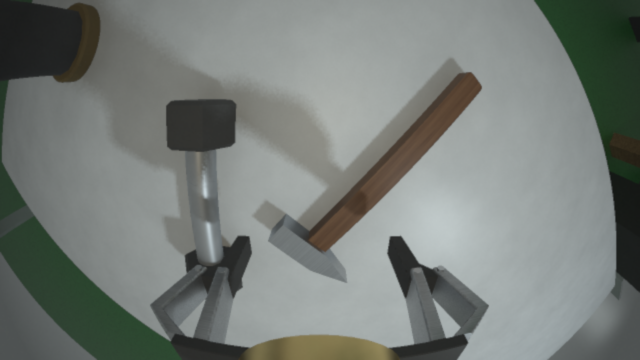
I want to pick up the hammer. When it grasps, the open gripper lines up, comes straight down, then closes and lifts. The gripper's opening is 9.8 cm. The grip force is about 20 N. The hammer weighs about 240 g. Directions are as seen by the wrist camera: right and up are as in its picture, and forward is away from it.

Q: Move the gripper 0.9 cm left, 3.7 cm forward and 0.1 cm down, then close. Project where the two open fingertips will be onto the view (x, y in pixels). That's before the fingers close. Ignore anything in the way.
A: (252, 234) and (366, 235)

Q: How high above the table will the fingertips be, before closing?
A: 1.0 cm

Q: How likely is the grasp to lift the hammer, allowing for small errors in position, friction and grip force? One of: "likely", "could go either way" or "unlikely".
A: likely
